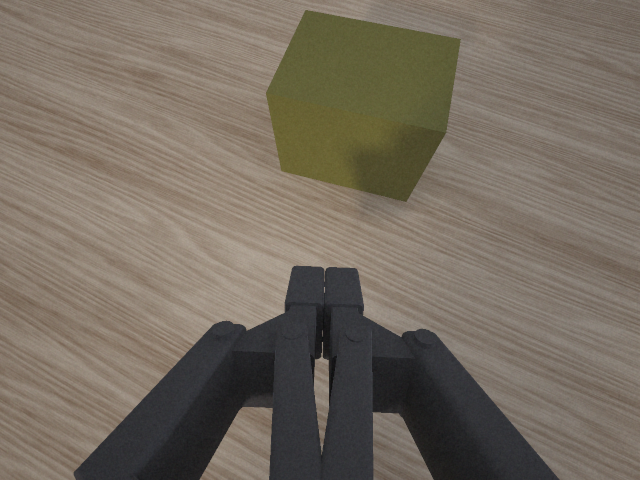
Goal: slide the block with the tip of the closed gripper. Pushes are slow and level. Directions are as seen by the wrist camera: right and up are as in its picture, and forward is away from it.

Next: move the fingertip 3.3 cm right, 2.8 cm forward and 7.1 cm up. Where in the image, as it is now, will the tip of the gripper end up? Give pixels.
(399, 117)

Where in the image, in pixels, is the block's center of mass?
(359, 113)

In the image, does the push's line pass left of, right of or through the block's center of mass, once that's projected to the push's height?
Right of it

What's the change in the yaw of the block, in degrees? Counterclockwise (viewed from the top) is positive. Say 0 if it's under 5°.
24

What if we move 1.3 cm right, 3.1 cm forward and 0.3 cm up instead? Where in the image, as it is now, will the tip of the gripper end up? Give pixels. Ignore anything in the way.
(351, 274)

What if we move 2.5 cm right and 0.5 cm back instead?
(402, 297)

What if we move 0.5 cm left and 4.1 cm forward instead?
(312, 277)

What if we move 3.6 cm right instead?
(431, 293)

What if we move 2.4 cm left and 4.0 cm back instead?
(203, 333)
